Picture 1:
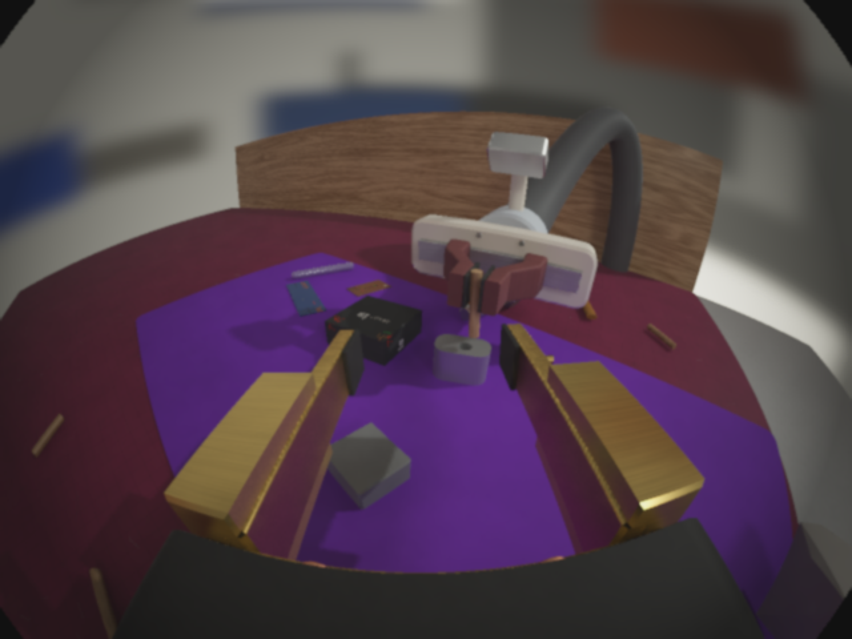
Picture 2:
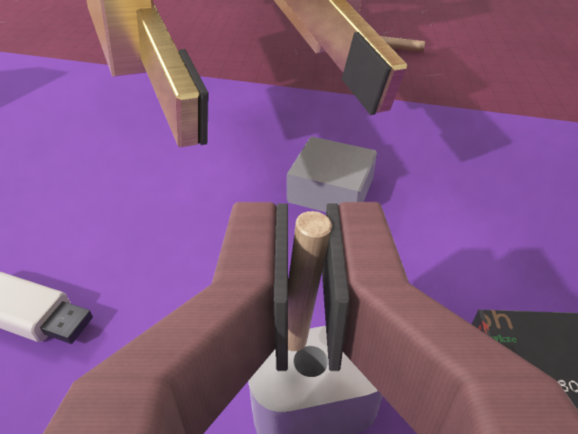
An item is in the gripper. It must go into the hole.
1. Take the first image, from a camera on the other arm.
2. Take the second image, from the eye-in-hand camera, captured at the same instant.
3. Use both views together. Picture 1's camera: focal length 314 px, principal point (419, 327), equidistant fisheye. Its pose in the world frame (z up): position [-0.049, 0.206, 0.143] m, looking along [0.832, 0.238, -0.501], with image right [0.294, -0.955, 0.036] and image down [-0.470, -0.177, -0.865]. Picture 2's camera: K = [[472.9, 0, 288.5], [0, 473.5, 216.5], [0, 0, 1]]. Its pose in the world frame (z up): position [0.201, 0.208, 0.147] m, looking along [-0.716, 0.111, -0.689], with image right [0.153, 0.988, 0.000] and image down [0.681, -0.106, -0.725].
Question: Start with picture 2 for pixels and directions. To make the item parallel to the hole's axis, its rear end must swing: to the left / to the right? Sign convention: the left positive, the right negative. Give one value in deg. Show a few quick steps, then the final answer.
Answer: Tip at (293, 339)
30 mm back along its center line: (305, 270)
If it were straight, that would be at (294, 267)
The difference has a component of 11.5 px to the right
At about 4.45 px/mm, that's 11.5 / 4.45 = 2.6 mm
Its rear end leans asin(2.6 / 30) = 5° that way, so its tip points to the left
Answer: +5
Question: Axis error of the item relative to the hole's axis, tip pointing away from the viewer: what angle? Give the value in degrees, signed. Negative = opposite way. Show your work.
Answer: Tip at (293, 339)
30 mm back along its center line: (305, 270)
If it were straight, that would be at (294, 267)
The difference has a component of 2.5 px toward the viewer
At about 3.42 px/mm, that's 2.5 / 3.42 = 0.7 mm
Its rear end leans asin(0.7 / 30) = 1° that way, so its tip points away from the viewer
Answer: +1
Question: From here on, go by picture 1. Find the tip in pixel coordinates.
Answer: (473, 336)
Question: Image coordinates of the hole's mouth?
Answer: (465, 346)
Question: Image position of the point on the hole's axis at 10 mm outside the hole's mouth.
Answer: (466, 334)
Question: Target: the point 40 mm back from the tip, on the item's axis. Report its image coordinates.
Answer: (476, 279)
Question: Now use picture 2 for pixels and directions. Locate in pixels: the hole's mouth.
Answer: (310, 361)
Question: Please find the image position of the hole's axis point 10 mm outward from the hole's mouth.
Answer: (311, 341)
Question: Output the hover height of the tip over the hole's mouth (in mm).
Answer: 10.1 mm
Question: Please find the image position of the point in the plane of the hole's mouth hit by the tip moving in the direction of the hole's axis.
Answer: (293, 359)
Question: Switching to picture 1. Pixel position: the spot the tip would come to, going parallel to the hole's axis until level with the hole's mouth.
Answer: (471, 348)
